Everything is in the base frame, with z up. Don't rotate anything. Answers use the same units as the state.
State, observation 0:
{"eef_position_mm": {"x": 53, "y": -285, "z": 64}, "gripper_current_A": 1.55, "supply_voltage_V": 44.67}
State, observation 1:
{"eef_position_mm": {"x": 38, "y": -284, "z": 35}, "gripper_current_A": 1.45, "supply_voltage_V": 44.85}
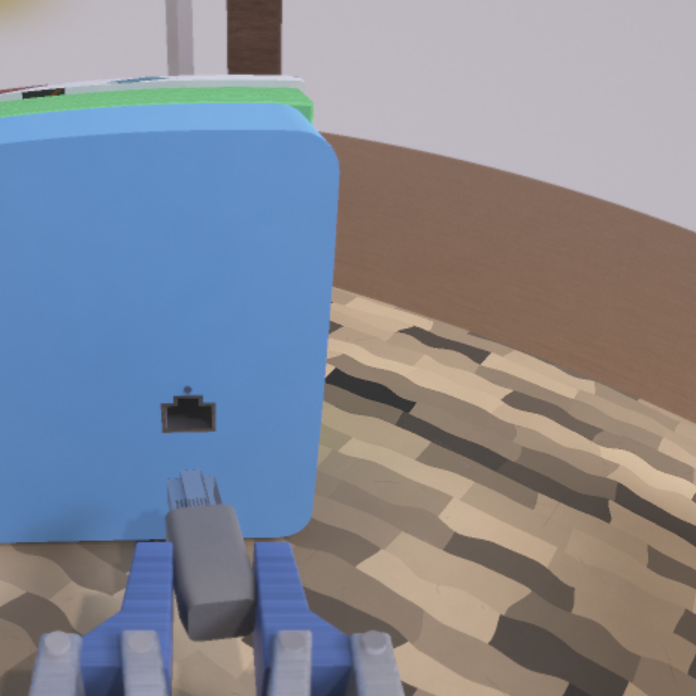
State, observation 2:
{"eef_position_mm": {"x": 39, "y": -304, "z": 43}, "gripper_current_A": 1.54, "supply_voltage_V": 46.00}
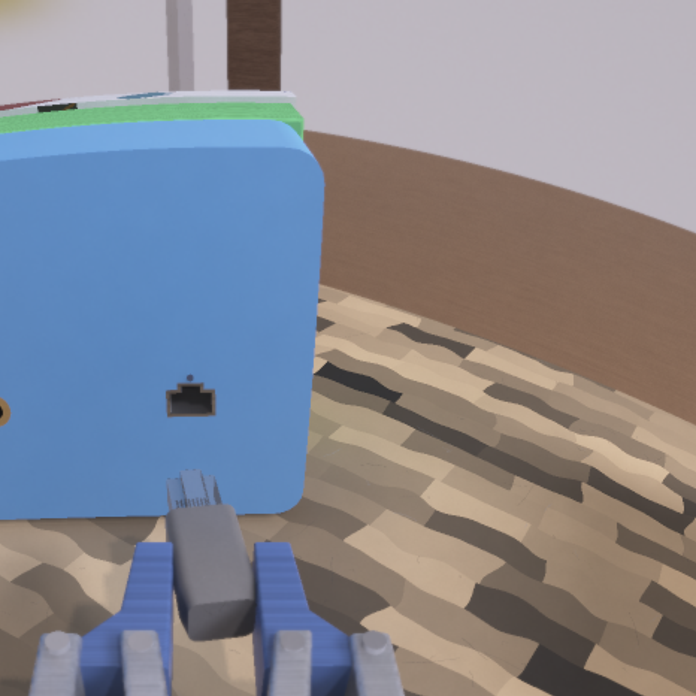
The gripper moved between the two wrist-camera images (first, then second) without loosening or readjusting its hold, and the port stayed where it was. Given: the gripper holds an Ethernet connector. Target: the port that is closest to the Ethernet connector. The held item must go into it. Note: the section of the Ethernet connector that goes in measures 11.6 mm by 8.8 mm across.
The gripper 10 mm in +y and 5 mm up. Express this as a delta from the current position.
{"x": 0, "y": 10, "z": 5}

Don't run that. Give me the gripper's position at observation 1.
{"x": 38, "y": -284, "z": 35}
